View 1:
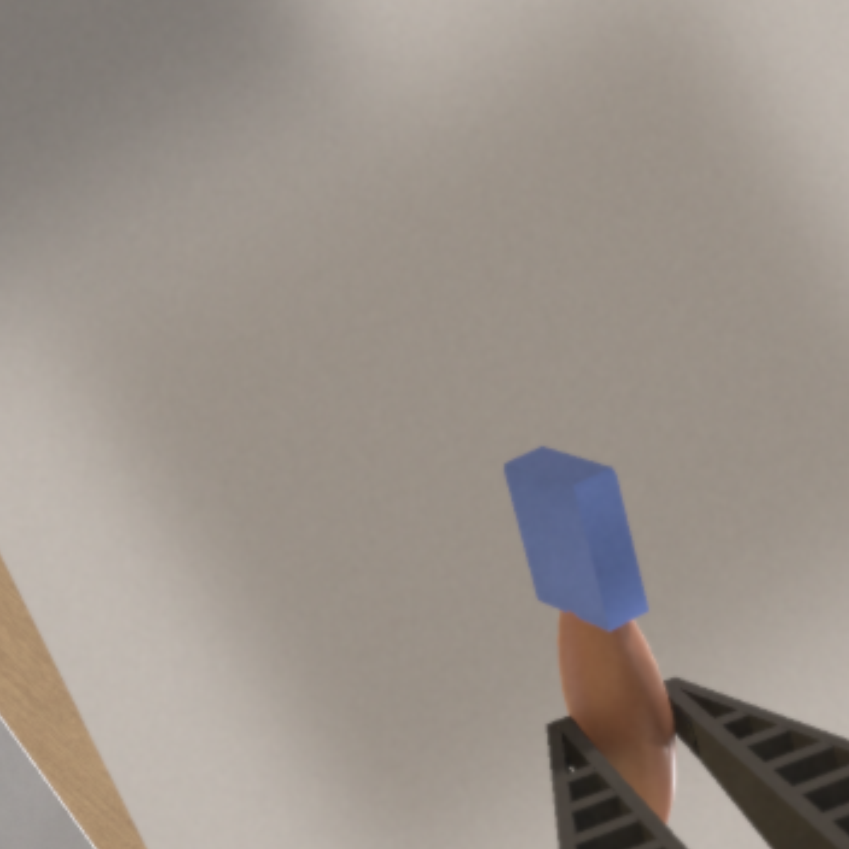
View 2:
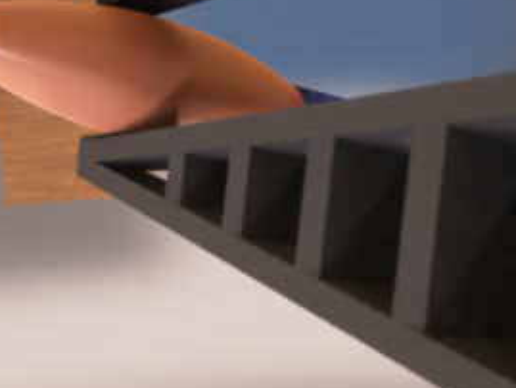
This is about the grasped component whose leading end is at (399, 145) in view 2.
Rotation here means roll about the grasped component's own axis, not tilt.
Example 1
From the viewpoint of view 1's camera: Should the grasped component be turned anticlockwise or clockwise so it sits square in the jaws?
clockwise
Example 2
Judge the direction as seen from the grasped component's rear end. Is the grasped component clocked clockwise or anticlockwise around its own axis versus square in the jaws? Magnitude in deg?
clockwise, 16°
